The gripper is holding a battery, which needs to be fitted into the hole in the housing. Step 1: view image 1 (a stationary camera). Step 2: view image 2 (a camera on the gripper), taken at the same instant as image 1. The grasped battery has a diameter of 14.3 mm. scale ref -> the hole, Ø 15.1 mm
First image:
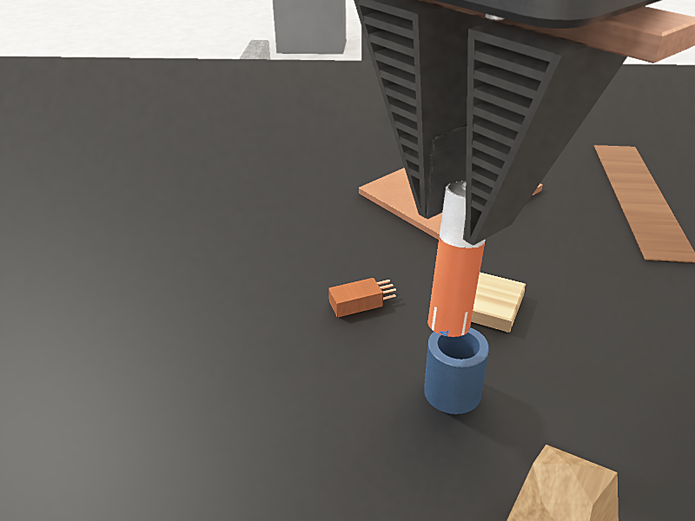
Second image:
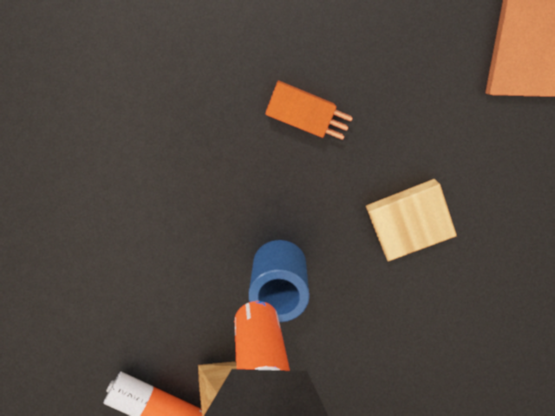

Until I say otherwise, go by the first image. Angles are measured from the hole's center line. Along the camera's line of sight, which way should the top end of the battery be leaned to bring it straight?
Toward the camera
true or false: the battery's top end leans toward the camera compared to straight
false
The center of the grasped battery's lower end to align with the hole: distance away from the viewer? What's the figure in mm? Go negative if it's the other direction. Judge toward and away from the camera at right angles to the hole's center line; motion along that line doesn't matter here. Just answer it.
6
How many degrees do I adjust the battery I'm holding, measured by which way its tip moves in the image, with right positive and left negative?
2°
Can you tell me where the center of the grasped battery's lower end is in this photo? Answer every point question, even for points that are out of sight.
(448, 325)
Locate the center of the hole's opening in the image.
(458, 344)
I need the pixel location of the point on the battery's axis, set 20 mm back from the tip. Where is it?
(456, 274)
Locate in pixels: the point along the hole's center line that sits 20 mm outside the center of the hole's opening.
(463, 301)
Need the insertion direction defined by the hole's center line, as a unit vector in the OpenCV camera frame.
[0.01, 0.81, 0.59]
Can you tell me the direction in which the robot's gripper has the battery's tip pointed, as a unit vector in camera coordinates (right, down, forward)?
[-0.05, 0.88, 0.48]
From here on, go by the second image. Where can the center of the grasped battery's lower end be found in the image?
(256, 319)
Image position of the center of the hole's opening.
(278, 297)
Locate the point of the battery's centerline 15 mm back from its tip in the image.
(259, 346)
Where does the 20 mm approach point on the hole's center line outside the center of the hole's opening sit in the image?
(277, 331)
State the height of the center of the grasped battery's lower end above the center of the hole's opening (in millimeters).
14
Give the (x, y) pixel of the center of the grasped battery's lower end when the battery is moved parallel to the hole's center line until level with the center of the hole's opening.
(258, 297)
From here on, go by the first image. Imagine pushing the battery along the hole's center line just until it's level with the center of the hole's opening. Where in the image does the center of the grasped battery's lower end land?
(445, 354)
